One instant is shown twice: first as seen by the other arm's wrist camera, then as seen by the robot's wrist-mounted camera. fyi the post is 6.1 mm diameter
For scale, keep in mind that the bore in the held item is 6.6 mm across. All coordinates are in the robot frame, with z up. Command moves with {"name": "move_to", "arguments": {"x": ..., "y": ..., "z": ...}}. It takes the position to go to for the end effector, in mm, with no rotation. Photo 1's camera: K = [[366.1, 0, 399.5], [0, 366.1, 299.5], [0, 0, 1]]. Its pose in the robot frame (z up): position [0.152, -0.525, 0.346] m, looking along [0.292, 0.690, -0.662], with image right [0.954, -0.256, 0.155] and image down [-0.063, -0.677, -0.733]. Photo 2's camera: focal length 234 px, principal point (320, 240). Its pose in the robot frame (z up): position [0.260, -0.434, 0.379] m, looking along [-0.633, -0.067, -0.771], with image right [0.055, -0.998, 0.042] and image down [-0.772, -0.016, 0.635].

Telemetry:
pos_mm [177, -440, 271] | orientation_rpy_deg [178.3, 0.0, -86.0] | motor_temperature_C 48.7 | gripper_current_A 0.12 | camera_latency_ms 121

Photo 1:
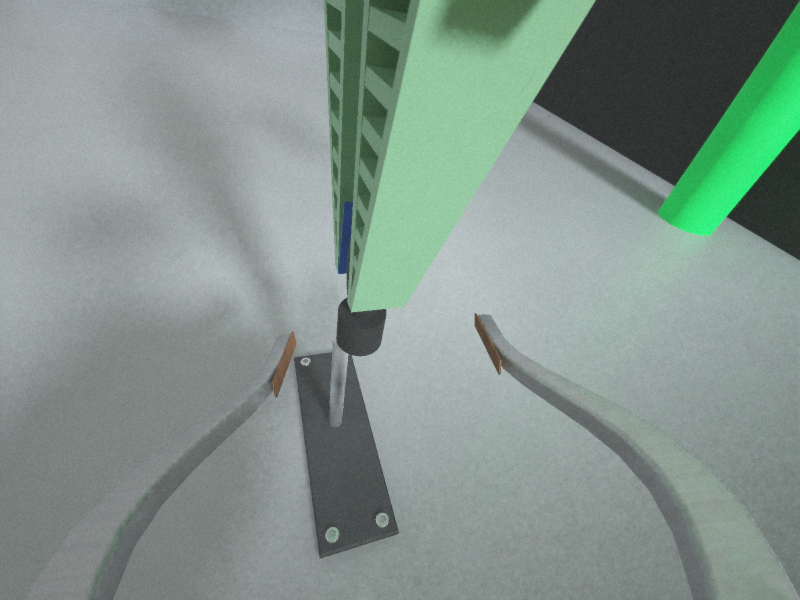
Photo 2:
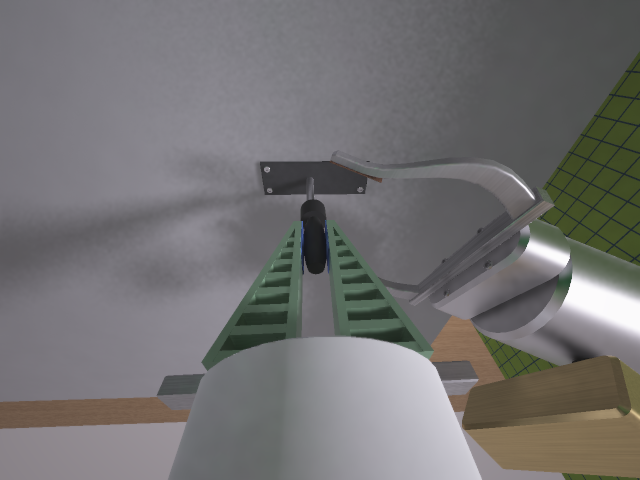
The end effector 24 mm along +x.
{"name": "move_to", "arguments": {"x": 201, "y": -440, "z": 271}}
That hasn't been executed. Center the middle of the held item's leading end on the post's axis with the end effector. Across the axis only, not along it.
{"name": "move_to", "arguments": {"x": 171, "y": -439, "z": 271}}
